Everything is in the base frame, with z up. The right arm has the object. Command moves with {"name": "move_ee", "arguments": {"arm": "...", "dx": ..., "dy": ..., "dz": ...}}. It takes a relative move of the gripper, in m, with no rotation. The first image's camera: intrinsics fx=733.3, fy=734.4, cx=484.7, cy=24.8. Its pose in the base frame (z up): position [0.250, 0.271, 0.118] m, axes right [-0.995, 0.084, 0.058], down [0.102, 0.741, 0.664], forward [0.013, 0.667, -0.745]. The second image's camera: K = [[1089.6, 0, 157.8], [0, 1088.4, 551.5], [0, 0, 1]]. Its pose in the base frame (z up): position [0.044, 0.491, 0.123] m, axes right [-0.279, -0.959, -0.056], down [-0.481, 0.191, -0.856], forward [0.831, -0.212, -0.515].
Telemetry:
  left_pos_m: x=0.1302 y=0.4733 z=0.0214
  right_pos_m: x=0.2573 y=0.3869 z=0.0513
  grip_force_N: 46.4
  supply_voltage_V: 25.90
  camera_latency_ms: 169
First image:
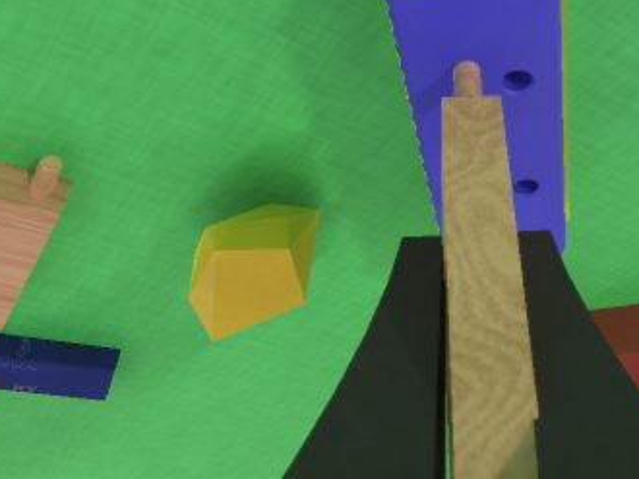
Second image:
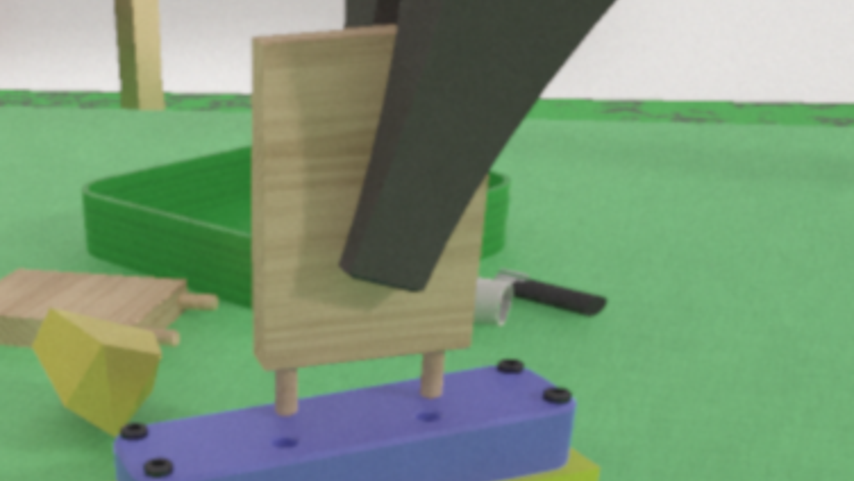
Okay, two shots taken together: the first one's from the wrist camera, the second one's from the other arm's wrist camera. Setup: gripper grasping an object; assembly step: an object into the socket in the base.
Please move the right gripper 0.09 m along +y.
{"name": "move_ee", "arguments": {"arm": "right", "dx": 0.0000, "dy": 0.0900, "dz": 0.0000}}
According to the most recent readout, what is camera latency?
169 ms
